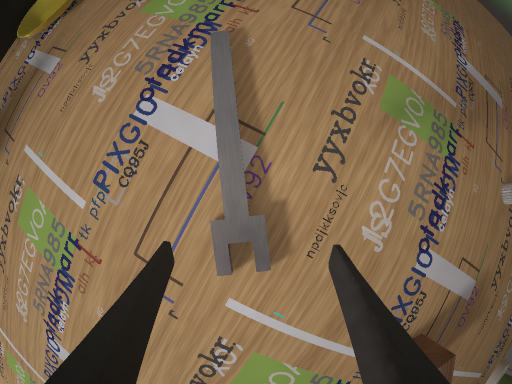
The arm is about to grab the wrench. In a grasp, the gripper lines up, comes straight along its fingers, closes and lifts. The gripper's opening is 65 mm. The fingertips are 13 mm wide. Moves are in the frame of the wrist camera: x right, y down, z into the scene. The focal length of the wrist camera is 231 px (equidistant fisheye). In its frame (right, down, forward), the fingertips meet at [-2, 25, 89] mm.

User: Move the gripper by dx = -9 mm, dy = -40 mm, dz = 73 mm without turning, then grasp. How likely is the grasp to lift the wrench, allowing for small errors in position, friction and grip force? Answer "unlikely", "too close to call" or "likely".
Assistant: too close to call
